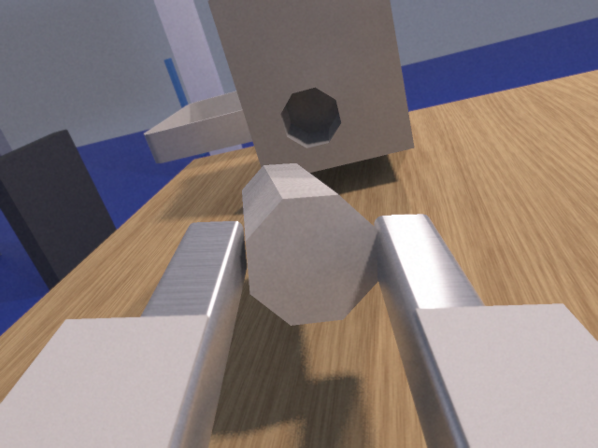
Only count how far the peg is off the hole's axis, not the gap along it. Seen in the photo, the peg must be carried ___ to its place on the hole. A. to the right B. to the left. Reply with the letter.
A

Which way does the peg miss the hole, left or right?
left

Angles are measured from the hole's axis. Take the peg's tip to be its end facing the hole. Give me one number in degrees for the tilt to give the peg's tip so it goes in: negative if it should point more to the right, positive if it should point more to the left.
-11°

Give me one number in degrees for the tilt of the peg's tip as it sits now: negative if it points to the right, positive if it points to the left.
+11°

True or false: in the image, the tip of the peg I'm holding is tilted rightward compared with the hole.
False

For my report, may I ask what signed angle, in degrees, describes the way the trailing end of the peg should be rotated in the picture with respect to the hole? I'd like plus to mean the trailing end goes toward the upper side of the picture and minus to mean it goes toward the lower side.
-13°

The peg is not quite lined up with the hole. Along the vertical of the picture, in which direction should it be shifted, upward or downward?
Upward

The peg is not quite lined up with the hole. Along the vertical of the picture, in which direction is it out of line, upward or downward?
Downward
